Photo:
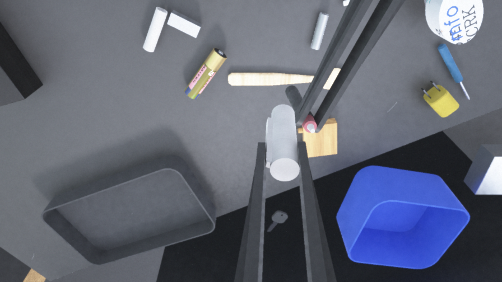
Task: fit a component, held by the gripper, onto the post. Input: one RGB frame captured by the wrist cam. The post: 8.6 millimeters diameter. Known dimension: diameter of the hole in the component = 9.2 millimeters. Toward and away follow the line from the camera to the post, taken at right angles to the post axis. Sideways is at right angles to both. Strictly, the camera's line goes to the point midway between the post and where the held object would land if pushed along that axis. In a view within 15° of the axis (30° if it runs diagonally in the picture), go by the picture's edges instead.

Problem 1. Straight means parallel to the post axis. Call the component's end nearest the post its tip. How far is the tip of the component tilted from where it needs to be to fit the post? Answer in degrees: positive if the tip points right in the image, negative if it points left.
+9°

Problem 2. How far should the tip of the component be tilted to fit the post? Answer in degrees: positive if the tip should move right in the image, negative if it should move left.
-9°

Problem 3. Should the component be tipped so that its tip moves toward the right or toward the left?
Its tip should move toward the left.

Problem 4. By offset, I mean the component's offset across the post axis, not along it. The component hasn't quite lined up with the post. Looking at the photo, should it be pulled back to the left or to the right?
It should be pulled back to the right.

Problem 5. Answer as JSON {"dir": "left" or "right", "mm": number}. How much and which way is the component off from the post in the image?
{"dir": "left", "mm": 11}

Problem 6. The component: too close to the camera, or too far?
Too close

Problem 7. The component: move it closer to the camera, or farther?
Farther

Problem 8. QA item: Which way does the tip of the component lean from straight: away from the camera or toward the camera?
The tip leans 4° toward the camera.

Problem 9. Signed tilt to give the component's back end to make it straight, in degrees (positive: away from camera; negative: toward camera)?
-4°
